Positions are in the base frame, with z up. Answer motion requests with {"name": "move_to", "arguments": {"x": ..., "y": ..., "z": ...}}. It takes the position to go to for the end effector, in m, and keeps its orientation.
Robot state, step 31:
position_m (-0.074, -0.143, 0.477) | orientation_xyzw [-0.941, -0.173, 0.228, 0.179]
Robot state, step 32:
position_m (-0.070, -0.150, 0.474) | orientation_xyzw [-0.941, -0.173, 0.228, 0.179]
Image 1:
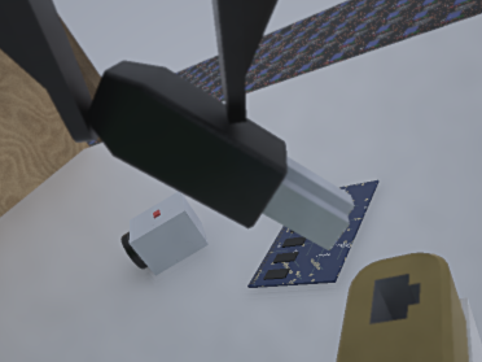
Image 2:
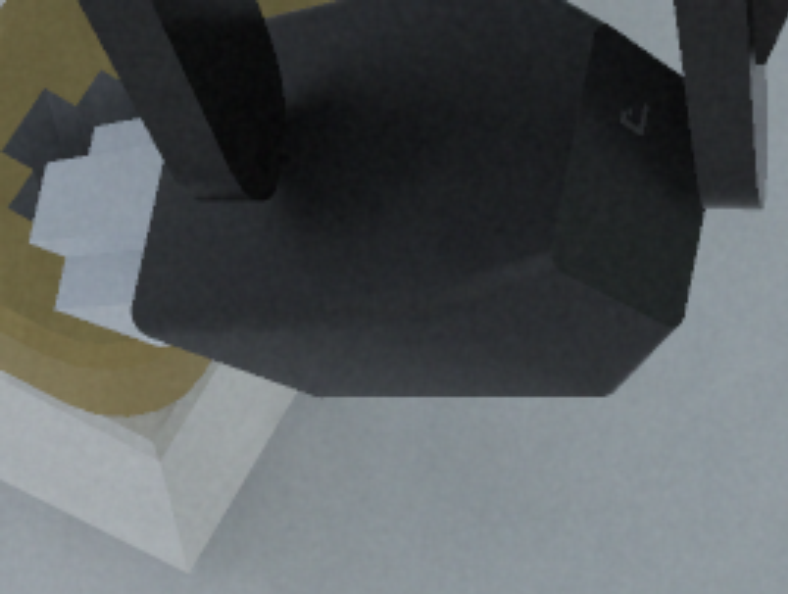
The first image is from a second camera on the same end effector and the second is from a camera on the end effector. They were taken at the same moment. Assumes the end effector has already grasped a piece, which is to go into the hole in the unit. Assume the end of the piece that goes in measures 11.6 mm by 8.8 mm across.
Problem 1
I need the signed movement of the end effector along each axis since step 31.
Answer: (0.004, -0.007, -0.003)

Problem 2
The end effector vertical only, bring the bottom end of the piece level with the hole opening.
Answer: {"name": "move_to", "arguments": {"x": -0.070, "y": -0.150, "z": 0.460}}

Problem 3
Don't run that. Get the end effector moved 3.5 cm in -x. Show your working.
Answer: Now at (-0.070, -0.150, 0.474)
Move by (-0.035, 0.000, 0.000)
x: -0.070 - 0.035 = -0.105
y: -0.150 + 0.000 = -0.150
z: 0.474 + 0.000 = 0.474
Answer: {"name": "move_to", "arguments": {"x": -0.105, "y": -0.150, "z": 0.474}}

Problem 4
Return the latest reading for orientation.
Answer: [-0.941, -0.173, 0.228, 0.179]
